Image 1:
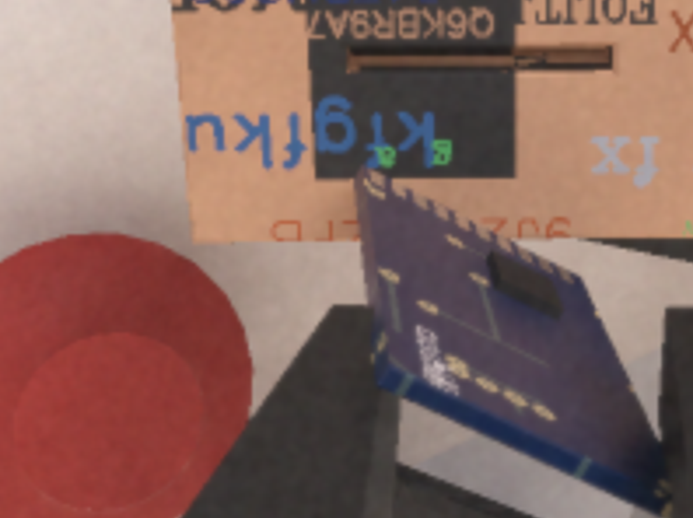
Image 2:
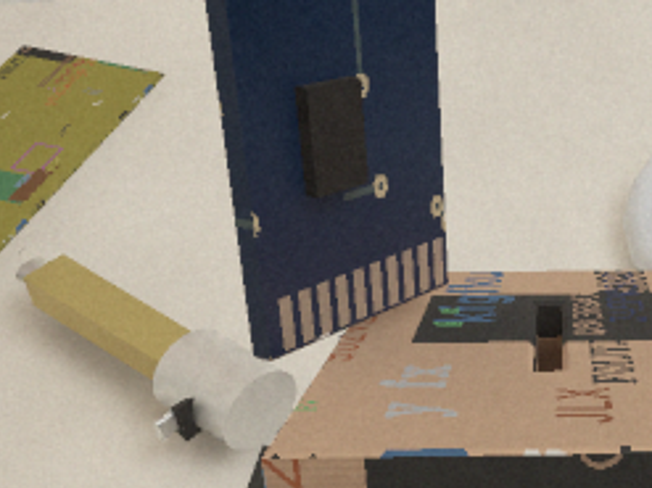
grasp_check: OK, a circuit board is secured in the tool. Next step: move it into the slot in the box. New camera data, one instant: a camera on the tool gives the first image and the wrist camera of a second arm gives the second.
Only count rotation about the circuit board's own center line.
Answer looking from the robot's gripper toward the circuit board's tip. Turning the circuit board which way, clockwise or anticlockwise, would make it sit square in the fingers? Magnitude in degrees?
anticlockwise, 30 deg

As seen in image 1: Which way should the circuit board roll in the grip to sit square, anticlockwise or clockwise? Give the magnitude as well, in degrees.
anticlockwise, 30 deg

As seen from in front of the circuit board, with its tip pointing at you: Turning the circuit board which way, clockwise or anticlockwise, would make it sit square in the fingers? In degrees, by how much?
clockwise, 30 deg
